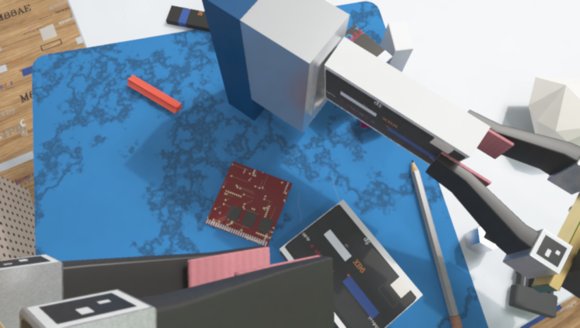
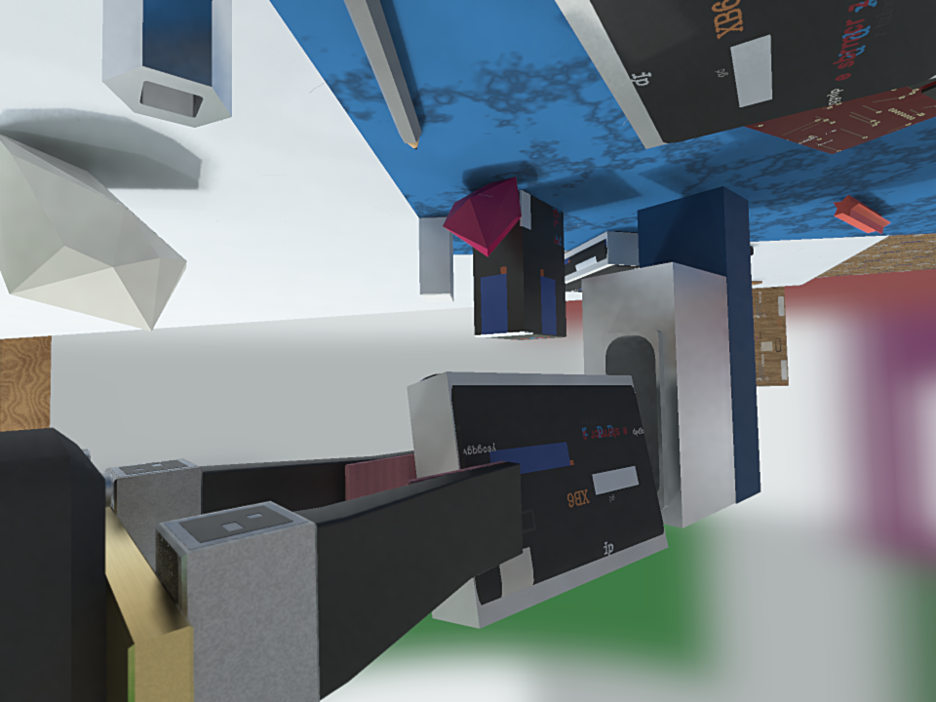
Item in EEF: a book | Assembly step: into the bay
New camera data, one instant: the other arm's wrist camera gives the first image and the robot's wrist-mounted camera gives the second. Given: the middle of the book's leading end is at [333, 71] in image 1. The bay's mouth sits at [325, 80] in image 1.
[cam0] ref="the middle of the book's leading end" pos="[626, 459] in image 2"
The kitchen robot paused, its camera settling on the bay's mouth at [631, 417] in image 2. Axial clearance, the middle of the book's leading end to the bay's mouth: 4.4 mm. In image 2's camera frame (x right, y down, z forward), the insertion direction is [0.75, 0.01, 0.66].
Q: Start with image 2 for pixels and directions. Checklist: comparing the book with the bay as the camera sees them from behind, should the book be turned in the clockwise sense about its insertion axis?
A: Yes
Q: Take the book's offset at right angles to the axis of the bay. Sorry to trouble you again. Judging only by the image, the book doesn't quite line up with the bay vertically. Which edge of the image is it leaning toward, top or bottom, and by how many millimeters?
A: Bottom, 15.5 mm
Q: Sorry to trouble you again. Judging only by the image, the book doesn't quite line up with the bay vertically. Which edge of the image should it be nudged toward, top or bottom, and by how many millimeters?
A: Top, 15.5 mm
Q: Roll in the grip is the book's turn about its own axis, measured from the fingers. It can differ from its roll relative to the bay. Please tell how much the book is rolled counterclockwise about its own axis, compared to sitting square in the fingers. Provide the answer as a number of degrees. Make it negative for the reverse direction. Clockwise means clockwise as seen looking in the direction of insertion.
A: 12
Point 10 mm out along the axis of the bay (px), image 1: [337, 88]
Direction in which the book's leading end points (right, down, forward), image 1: [-0.82, -0.56, 0.15]
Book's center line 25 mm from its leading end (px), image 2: [588, 466]
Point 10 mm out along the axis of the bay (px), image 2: [617, 419]
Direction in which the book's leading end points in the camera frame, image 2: [0.76, 0.04, 0.65]
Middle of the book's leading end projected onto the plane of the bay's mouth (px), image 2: [632, 457]
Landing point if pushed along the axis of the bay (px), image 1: [327, 67]
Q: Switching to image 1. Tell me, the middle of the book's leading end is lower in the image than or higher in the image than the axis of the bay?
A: Higher
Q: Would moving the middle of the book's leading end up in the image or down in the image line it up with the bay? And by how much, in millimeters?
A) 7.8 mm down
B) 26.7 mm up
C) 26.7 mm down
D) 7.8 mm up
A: A
